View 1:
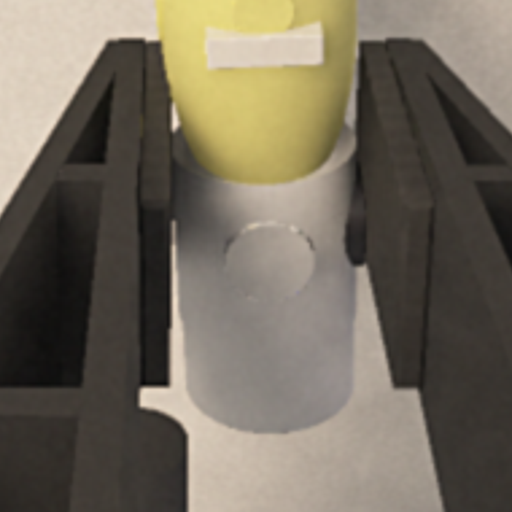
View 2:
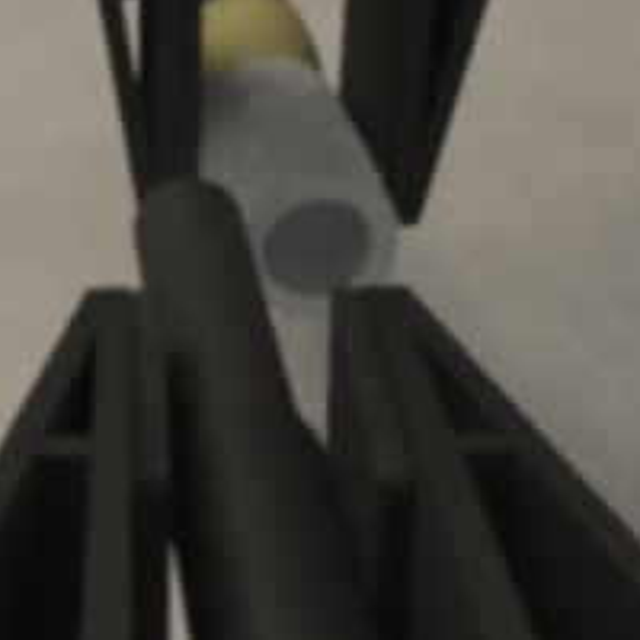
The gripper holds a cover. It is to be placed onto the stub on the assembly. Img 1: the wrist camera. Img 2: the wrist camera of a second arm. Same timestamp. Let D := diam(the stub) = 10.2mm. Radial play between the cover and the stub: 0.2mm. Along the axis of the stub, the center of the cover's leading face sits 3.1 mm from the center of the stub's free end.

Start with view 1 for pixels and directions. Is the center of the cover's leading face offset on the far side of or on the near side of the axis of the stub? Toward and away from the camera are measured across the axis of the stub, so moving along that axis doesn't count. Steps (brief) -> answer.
View 1: leading end at (269, 382), stub at (134, 441)
View 2: leading end at (317, 248), stub at (187, 227)
Let g be the gap along the axis, d the offset away from view 1's camera, and s the offset to the right in view 1
s ≈ 12.7 mm
In view 1 it looks 5.1 mm out along the axis: 0.79 g + 0.62 d - 0.03 s = 5.1
In view 2 it looks -4.7 mm out along the axis: 0.51 g - 0.84 d - 0.16 s = -4.7
Solving: g = 3.0 mm, d = 5.0 mm
Answer: Far side
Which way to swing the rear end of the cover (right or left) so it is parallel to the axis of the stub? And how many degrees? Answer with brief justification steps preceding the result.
Leading end at (269, 382)
30 mm back along its center line: (260, 97)
If it were straight, that would be at (276, 98)
The difference has a component of 15.3 px left
At about 11.3 px/mm, that's 15.3 / 11.3 = 1.4 mm
Its rear end leans asin(1.4 / 30) = 3° that way, so its leading end points right
Answer: Right, 3°
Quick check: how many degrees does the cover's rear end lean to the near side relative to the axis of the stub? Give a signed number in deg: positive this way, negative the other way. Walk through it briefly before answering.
If it were straight, the cover would be seen about 54° from end-on
It's seen about 54° from end-on
Its rear end leans 54 - 54 = 0°
Answer: 0
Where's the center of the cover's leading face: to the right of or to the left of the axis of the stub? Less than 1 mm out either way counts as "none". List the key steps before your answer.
Leading end at (269, 382), stub at (134, 441)
Gap along the axis ≈ 3.1 mm
Pushed straight on, it lands at (268, 409)
Its miss has a component of 134.3 px right
Scale that way ≈ 10.56 px/mm
Offset = 134.3 / 10.56 = 12.7 mm
Answer: Right
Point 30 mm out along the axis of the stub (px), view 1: (130, 155)
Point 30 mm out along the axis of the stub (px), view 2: (155, 85)
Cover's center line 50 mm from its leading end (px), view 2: (224, 38)
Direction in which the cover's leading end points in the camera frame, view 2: [0.12, 0.49, -0.87]
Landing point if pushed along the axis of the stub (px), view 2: (323, 265)
